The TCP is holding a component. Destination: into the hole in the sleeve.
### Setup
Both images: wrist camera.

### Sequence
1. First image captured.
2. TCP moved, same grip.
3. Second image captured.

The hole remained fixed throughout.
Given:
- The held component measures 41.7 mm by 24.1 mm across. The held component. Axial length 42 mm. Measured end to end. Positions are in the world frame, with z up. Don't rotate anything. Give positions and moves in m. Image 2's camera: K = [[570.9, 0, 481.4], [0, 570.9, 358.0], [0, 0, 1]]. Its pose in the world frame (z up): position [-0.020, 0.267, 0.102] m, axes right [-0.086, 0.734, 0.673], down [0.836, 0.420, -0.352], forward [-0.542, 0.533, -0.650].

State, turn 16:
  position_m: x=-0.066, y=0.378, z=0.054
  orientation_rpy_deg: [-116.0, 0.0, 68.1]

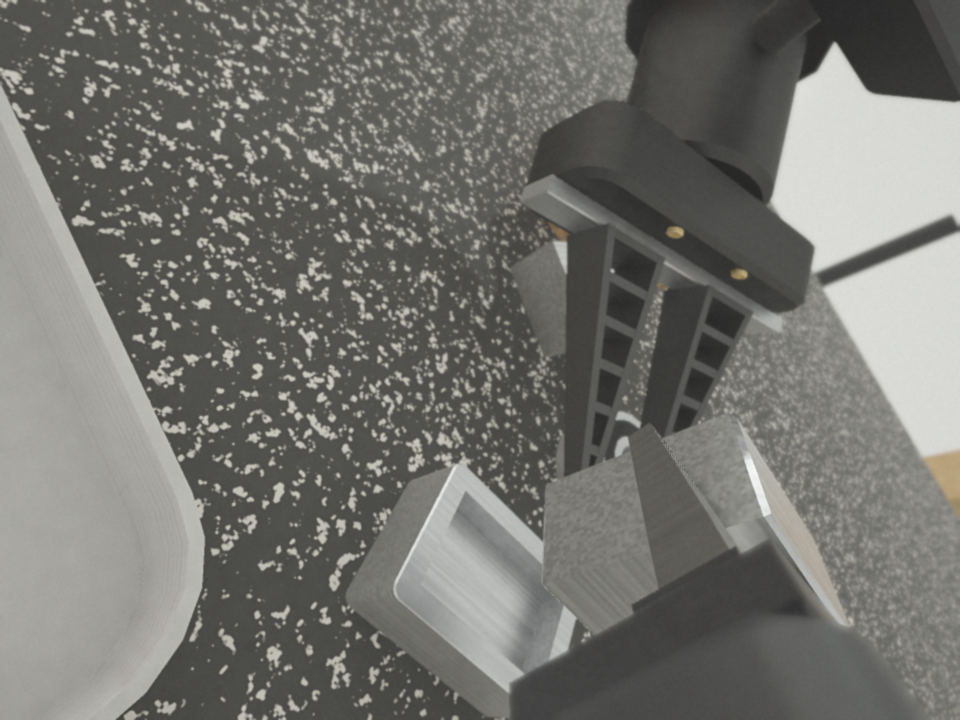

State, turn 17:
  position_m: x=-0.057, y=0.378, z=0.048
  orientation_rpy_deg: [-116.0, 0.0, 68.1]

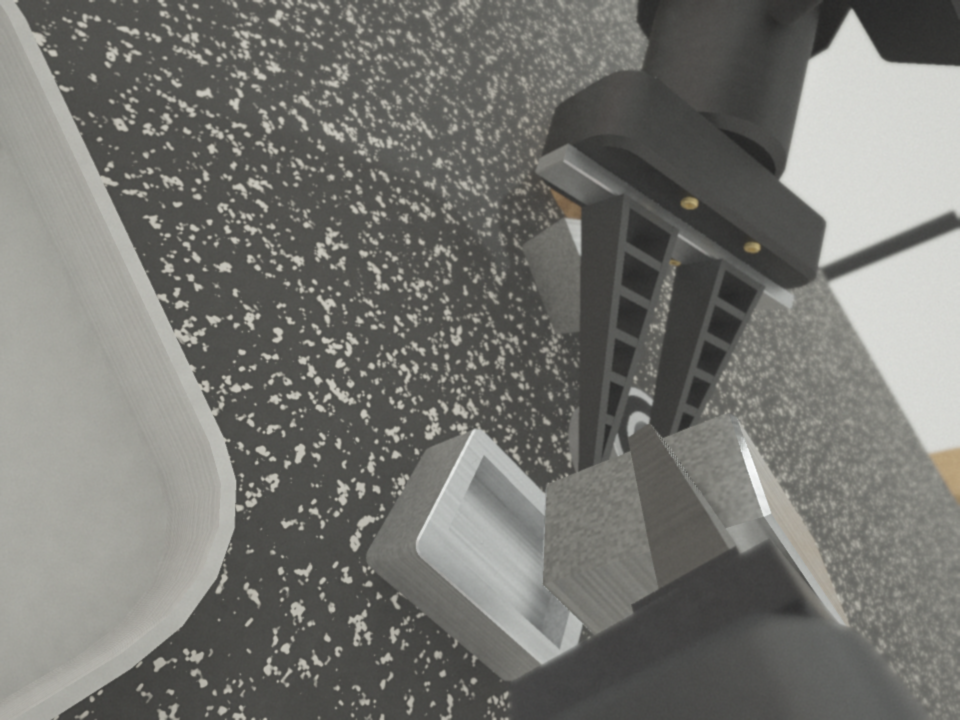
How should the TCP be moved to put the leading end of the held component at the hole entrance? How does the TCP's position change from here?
x=-0.013, y=0.006, z=-0.029
